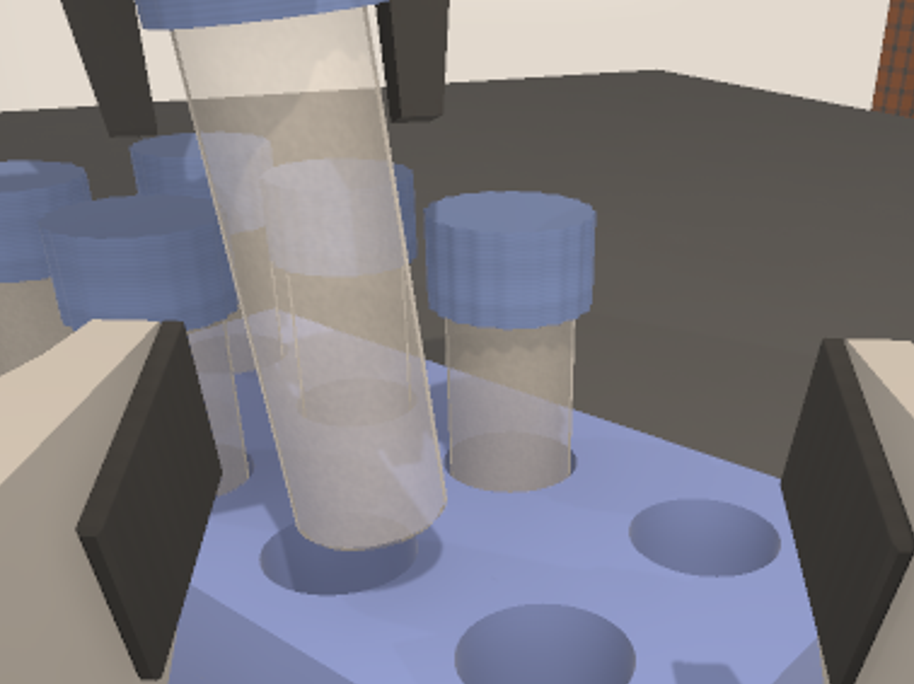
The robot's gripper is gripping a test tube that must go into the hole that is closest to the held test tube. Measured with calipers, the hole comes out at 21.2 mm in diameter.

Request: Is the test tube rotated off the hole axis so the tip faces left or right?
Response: right

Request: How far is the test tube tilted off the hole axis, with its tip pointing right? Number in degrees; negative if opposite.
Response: 6.1

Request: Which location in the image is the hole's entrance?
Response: (339, 551)

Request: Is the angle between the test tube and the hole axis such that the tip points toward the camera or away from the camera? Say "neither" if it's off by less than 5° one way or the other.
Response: neither

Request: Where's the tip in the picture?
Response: (373, 514)

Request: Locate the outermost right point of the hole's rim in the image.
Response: (417, 544)

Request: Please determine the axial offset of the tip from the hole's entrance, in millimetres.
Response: 8.6

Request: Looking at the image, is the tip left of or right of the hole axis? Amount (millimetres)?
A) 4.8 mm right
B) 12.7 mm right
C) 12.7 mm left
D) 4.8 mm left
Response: A

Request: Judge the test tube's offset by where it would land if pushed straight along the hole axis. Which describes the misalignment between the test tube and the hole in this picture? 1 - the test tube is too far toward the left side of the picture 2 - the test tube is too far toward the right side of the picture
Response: 2

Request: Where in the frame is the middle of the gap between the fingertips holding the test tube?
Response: (281, 125)

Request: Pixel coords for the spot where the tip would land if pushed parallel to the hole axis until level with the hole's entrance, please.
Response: (378, 571)

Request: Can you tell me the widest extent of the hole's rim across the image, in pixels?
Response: 159

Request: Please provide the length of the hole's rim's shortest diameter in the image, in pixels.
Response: 82

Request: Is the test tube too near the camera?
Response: Yes

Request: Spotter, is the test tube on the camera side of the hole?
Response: Yes
